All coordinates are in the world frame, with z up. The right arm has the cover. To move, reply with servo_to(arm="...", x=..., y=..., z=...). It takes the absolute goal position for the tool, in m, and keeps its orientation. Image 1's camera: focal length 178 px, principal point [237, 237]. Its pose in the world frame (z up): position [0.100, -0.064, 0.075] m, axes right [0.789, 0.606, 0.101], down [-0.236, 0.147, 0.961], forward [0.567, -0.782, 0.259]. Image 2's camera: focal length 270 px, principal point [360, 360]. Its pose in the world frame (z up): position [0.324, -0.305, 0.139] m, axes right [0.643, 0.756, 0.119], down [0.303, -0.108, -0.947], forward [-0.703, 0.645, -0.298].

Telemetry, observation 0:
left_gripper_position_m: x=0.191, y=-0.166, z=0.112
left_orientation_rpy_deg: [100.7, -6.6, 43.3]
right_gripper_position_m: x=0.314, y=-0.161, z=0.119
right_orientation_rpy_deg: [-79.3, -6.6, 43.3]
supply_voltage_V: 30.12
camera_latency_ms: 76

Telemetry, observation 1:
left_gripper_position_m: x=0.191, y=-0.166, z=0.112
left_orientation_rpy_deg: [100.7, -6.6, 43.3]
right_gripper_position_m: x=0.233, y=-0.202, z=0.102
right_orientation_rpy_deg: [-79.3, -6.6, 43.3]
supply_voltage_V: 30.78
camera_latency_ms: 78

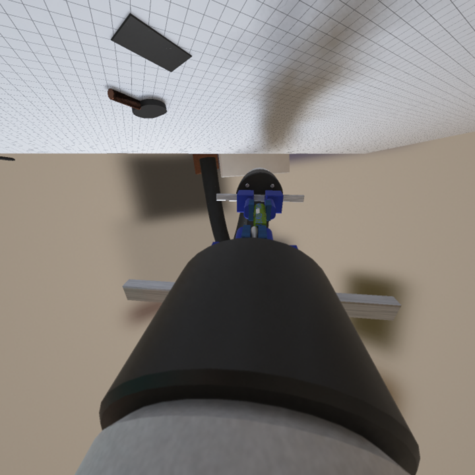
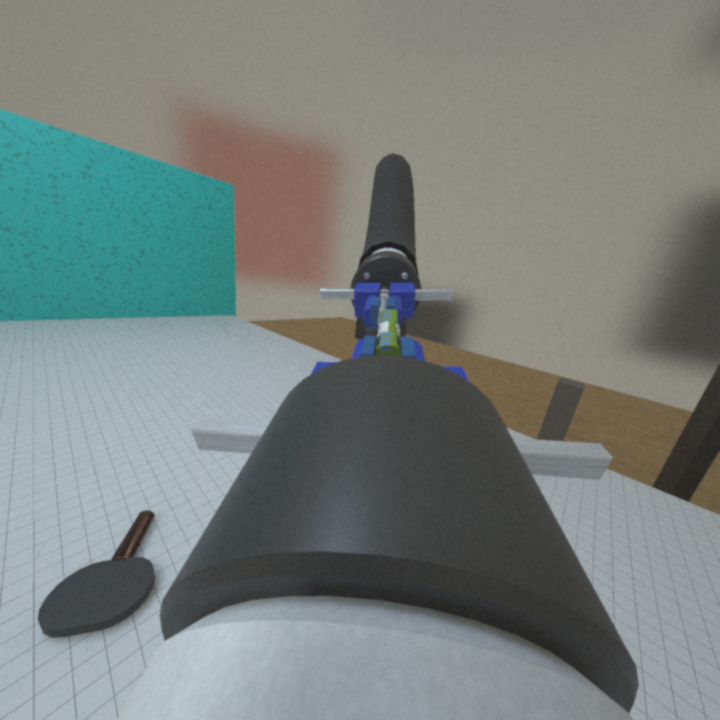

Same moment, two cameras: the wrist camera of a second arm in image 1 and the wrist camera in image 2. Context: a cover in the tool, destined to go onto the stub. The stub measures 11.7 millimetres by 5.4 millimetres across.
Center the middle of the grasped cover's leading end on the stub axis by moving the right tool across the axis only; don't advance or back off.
servo_to(arm="right", x=0.229, y=-0.205, z=0.102)
